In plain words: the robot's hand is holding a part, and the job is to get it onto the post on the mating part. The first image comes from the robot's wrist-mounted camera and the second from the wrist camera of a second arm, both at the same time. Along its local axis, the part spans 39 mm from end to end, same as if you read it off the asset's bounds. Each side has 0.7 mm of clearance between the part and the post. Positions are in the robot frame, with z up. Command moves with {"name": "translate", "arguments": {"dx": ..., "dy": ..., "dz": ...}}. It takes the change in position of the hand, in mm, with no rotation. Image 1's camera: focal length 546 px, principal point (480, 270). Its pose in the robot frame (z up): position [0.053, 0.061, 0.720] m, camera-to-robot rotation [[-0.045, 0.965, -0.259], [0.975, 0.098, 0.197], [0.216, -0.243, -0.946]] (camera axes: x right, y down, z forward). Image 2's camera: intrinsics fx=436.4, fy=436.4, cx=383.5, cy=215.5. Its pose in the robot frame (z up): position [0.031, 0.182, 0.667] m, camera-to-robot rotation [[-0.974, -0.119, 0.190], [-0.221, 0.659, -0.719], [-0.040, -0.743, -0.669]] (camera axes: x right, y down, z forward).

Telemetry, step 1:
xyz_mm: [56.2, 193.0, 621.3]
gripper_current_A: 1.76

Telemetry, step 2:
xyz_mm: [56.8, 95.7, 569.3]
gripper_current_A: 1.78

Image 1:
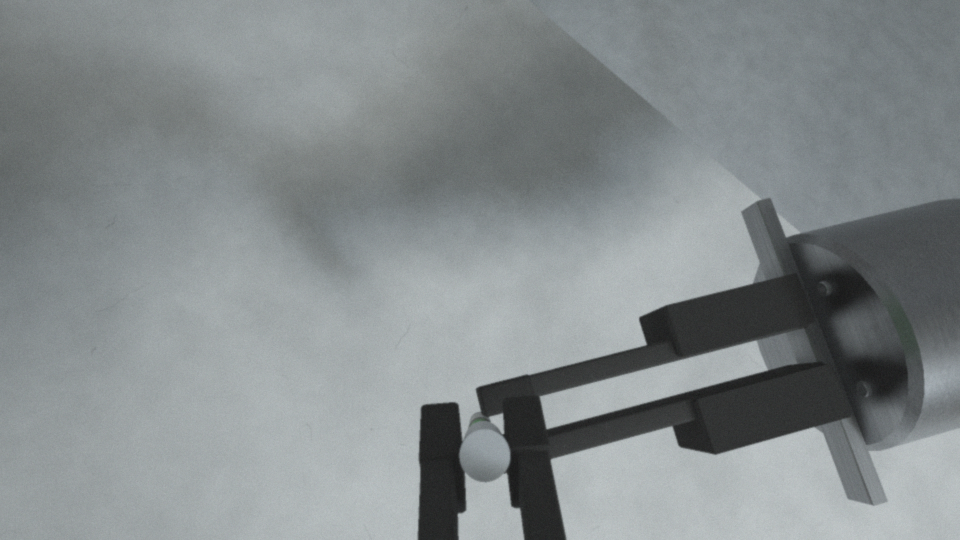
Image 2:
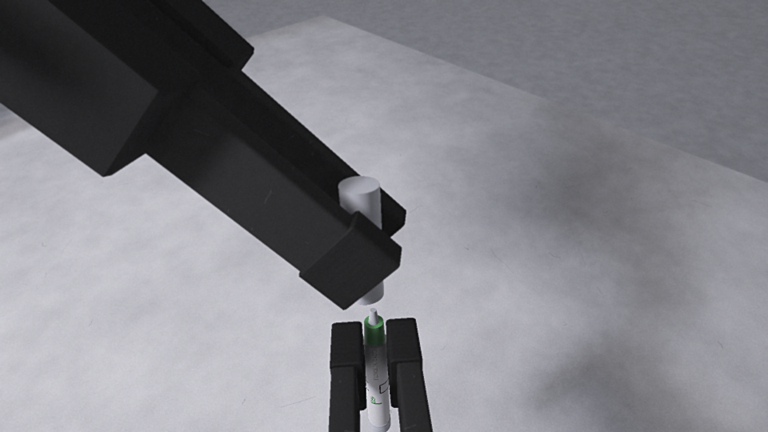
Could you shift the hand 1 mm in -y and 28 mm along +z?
{"name": "translate", "arguments": {"dx": 0.0, "dy": -1.0, "dz": 28.0}}
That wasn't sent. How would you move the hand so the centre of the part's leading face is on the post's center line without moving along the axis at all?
{"name": "translate", "arguments": {"dx": -1.7, "dy": -0.9, "dz": -0.1}}
